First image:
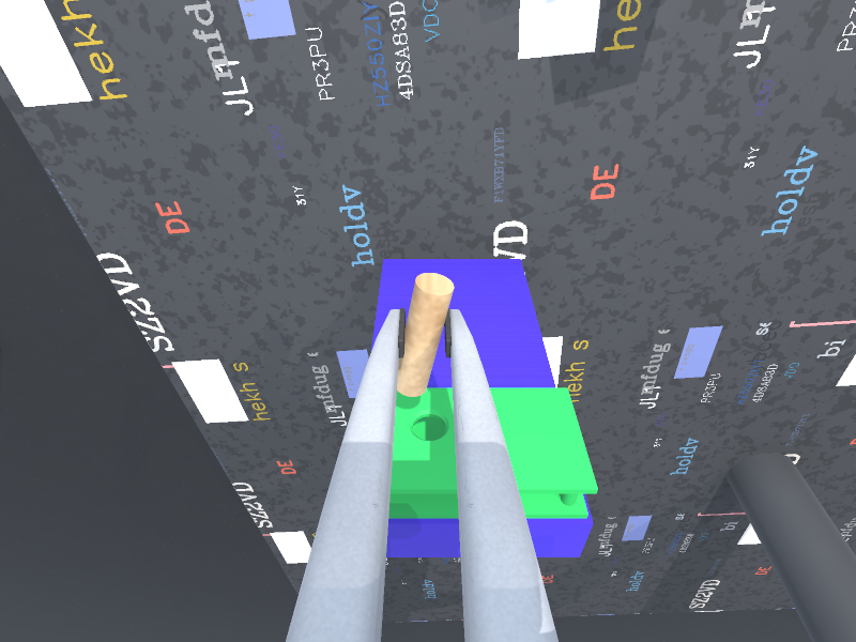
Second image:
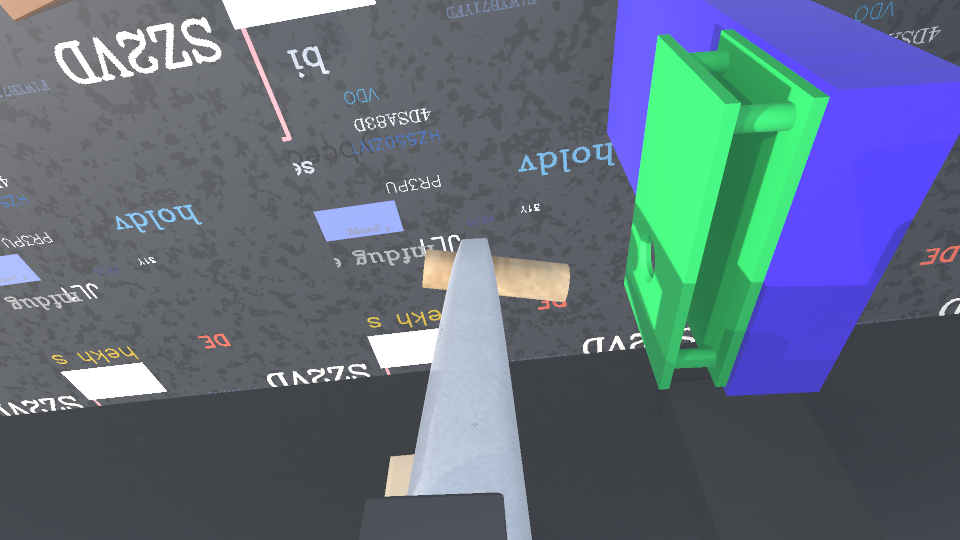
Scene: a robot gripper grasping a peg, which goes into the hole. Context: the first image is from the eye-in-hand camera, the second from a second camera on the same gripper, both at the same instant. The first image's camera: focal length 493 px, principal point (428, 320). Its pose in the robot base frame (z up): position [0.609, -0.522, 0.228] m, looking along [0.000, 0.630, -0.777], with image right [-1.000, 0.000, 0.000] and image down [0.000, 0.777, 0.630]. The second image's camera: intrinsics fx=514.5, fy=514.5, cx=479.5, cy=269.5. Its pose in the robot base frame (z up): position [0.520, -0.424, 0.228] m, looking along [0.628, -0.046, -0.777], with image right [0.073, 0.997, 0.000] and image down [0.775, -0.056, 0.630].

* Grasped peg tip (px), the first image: (410, 384)
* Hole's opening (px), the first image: (429, 424)
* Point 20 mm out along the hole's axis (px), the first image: (429, 384)
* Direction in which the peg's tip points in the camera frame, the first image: [-0.19, 0.77, 0.60]
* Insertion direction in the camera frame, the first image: [0.00, 0.78, 0.63]
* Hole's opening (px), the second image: (647, 256)
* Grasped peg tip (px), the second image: (564, 283)
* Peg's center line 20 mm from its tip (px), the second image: (493, 275)
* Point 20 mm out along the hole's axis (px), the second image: (573, 261)
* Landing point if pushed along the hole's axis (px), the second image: (646, 278)
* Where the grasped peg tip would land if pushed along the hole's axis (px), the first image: (411, 429)

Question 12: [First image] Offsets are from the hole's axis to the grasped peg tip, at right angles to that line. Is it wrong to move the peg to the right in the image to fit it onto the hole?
No

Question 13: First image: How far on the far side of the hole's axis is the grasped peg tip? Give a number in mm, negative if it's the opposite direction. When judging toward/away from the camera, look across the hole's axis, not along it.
-1.9

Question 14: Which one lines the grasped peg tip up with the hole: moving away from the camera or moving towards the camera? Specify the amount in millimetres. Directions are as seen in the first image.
Away, 1.9 mm

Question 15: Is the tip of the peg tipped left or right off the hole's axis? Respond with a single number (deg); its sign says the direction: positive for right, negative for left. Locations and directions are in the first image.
-11
